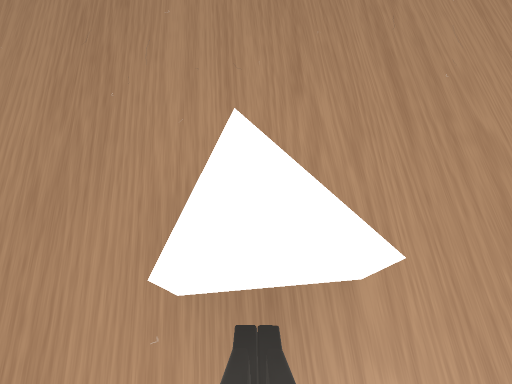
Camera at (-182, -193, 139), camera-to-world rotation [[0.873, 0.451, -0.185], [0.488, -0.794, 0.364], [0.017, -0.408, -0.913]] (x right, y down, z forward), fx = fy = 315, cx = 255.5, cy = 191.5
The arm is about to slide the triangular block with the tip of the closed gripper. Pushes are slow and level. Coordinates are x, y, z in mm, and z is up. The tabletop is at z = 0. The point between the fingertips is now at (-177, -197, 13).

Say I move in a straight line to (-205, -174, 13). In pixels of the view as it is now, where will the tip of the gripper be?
(223, 257)

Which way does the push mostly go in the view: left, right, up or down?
up

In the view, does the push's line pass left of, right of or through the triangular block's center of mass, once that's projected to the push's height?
Left of it

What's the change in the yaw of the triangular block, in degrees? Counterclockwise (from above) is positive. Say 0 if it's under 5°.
-22

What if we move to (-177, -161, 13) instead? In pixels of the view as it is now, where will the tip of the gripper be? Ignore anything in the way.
(300, 260)

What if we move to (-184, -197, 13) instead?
(241, 340)

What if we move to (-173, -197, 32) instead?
(270, 360)
